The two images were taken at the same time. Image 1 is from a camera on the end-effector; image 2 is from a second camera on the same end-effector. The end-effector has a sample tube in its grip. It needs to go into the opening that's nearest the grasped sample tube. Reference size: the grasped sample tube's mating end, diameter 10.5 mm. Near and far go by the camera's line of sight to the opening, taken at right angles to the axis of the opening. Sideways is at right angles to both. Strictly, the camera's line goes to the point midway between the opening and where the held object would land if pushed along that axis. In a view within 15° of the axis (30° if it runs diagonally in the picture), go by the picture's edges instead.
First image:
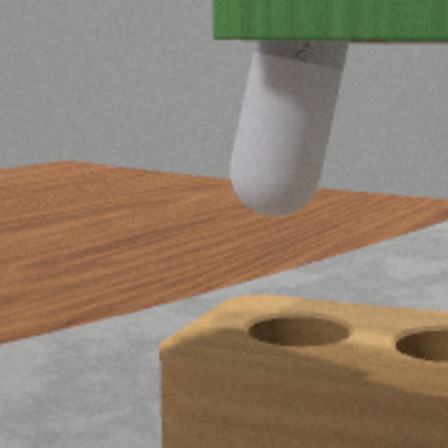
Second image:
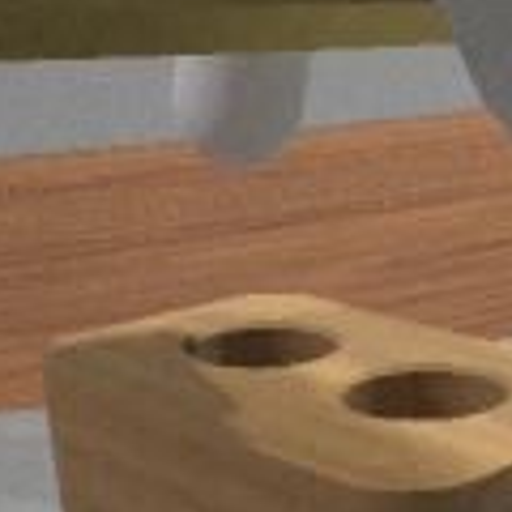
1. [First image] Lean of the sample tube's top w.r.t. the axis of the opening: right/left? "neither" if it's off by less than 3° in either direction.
Right
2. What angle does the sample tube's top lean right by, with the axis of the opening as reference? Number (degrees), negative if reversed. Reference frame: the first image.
11
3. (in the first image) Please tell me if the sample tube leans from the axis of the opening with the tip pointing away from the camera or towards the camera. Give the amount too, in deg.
Towards, 2°
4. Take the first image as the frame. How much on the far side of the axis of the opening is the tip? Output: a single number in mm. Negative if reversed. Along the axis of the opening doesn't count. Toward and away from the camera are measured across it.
3.0
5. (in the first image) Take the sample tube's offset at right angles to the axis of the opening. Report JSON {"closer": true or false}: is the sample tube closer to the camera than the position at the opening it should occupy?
{"closer": false}
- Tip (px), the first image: (266,214)
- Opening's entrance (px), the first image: (298,328)
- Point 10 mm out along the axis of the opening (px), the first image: (300,244)
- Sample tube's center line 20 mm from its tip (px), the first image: (301,44)
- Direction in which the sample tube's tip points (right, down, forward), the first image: [-0.20, 0.98, -0.04]
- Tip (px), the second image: (229,164)
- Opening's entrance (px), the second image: (262,343)
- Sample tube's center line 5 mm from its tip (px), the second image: (237,100)
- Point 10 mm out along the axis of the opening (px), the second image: (253,212)
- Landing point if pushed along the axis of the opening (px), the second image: (240,327)
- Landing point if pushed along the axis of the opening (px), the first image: (265,319)
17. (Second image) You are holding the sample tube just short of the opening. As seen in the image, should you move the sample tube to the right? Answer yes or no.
Yes
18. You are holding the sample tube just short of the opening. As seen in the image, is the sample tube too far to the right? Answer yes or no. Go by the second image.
No
